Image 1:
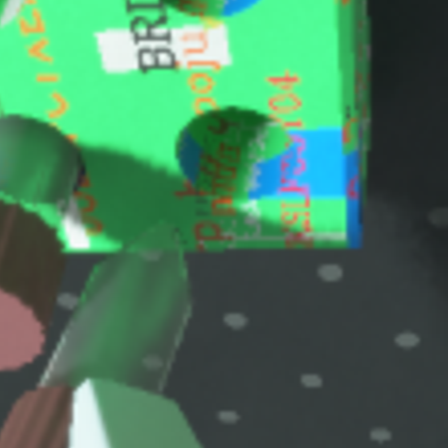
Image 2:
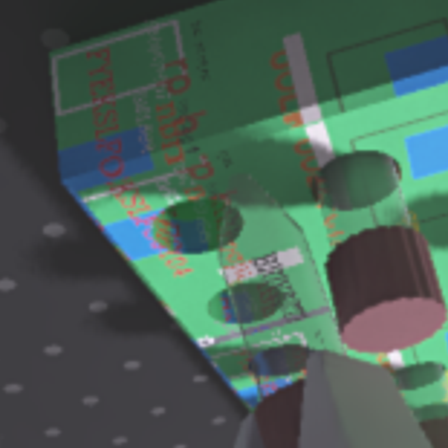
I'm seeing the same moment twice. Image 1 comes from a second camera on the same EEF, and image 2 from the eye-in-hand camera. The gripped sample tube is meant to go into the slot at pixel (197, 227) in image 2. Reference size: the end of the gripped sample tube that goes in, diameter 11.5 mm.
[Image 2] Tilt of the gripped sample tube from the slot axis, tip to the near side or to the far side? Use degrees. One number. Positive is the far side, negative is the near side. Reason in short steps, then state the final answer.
Tip at (239, 179)
20 mm back along its center line: (283, 312)
If it were straight, that would be at (264, 308)
The difference has a component of 8.1 px to the far side
At about 4.09 px/mm, that's 8.1 / 4.09 = 2.0 mm
Its tail end leans asin(2.0 / 20) = 6° that way, so its tip points to the near side
So: -6

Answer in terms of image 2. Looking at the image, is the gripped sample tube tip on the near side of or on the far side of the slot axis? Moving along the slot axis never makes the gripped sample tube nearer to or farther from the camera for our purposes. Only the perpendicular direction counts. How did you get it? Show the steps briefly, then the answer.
Image 2: tip at (239, 179), slot at (197, 227)
Image 1: tip at (166, 232), slot at (235, 156)
Let g be the gap along the axis, d the offset away from image 2's camera, and s the offset to the right in image 2
s ≈ 6.7 mm
In image 2 it looks -5.5 mm out along the axis: 0.81 g + 0.59 d - 0.02 s = -5.5
In image 1 it looks 9.6 mm out along the axis: 0.68 g - 0.74 d + 0.02 s = 9.6
Solving: g = 1.6 mm, d = -11.3 mm
So: Near side

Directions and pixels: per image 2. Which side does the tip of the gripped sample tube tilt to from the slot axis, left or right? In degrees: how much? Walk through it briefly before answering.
Tip at (239, 179)
20 mm back along its center line: (283, 312)
If it were straight, that would be at (264, 308)
The difference has a component of 18.9 px right
At about 8.12 px/mm, that's 18.9 / 8.12 = 2.3 mm
Its tail end leans asin(2.3 / 20) = 7° that way, so its tip points left
So: 7° left
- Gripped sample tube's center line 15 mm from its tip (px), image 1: (129, 320)
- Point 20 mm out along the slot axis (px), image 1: (211, 297)
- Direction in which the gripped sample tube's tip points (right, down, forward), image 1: [0.26, -0.74, 0.62]
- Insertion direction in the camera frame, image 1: [0.16, -0.82, 0.55]
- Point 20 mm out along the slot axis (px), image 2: (217, 349)
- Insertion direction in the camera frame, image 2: [-0.21, -0.89, 0.41]
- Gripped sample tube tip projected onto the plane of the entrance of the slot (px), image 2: (237, 169)
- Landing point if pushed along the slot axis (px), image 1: (168, 221)

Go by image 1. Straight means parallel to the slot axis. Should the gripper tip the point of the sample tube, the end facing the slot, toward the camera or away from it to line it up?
Toward the camera

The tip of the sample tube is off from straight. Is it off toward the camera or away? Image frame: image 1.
away
